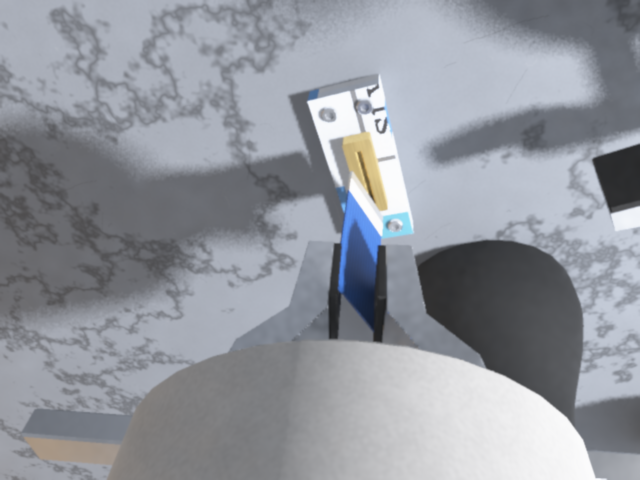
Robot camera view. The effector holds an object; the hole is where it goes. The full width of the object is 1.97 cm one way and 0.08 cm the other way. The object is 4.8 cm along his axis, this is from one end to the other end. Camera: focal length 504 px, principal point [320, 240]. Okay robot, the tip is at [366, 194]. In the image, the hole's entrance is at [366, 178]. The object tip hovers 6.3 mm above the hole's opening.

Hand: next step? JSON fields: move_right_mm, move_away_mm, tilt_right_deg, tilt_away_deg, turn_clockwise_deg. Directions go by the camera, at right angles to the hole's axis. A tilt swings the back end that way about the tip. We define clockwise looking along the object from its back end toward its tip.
{"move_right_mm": -0.4, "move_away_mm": -1.7, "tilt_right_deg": 2, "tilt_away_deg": -1, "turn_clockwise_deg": 16}
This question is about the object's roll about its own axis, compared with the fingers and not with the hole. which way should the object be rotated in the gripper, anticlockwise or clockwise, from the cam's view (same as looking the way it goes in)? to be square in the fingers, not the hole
clockwise
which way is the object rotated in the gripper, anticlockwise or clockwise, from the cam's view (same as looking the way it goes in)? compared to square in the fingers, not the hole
anticlockwise
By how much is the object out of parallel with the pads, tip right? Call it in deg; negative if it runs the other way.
2
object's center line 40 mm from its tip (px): [358, 285]
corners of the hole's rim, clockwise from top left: [356, 152], [360, 151], [375, 203], [371, 204]
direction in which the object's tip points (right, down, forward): [0.13, -0.65, 0.75]
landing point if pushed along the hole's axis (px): [367, 183]
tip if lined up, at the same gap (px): [365, 190]
